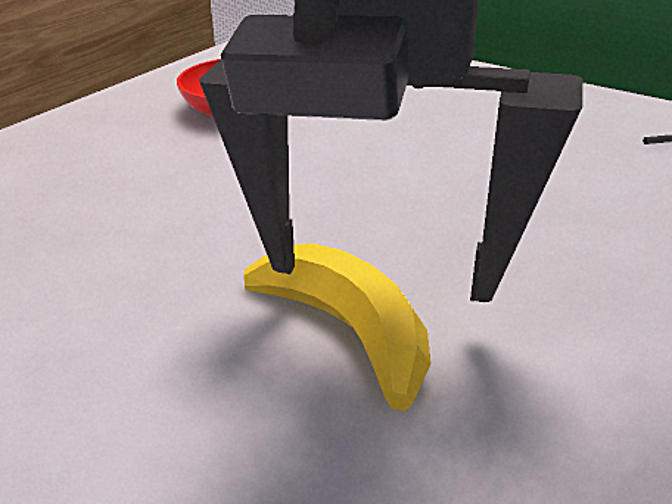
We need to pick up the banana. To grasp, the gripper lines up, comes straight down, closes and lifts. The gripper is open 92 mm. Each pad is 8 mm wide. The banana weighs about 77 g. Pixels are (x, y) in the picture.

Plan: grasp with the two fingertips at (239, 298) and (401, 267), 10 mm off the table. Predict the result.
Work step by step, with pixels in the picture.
Way in: clear.
The fingers overlap it by 20 mm from their tips.
Width at the pads: 46 mm
Once gripped, the pads press on it about 10° from head-on.
Weight: about 77 g
Center of mass: (349, 301), 27 mm horizontally from the middle of where it's gripped
The pads can hold that.
Answer: It's held firmly, and lifts cleanly.
